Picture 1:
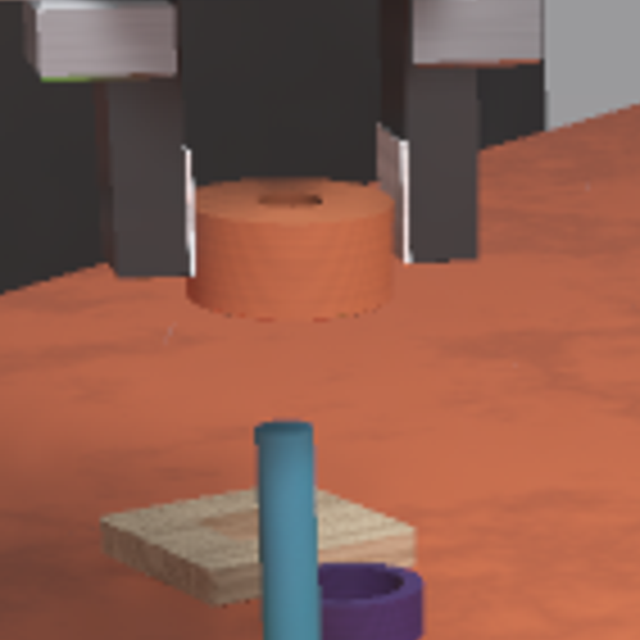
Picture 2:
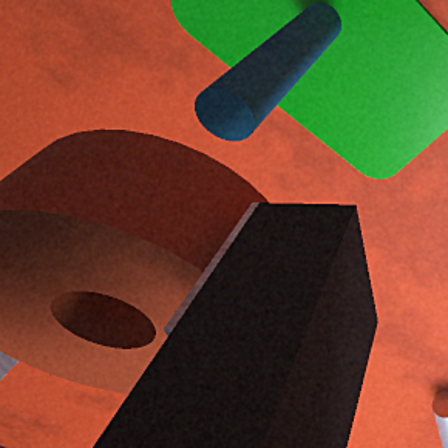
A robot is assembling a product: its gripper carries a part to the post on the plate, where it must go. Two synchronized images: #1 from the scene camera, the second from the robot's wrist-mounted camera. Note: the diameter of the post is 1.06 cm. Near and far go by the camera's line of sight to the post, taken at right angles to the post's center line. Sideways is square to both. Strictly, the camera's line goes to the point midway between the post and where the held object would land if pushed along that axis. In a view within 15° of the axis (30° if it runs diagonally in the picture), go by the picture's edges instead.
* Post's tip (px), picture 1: (284, 427)
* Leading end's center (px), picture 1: (290, 294)
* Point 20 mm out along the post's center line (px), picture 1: (280, 317)
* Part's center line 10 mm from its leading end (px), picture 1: (289, 238)
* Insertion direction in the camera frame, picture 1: [0.00, 0.95, 0.31]
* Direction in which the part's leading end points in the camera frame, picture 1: [-0.03, 0.93, 0.35]
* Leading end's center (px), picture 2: (170, 233)
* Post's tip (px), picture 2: (224, 115)
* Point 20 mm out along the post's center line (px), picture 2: (166, 171)
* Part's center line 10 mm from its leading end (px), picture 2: (134, 282)
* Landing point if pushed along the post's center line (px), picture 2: (240, 152)
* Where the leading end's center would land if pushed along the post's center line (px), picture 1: (294, 436)
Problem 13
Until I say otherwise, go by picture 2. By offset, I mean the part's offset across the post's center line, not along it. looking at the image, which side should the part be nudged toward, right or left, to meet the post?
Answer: left
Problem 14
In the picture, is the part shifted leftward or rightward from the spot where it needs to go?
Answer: It's shifted rightward.
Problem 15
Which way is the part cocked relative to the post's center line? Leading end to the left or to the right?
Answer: Left
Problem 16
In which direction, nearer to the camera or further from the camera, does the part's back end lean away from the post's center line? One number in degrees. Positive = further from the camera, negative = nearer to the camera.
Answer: 1
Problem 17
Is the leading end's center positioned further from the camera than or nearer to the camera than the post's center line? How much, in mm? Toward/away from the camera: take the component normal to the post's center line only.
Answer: 5 mm further
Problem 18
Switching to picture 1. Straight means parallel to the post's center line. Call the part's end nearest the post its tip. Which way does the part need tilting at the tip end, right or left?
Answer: Right
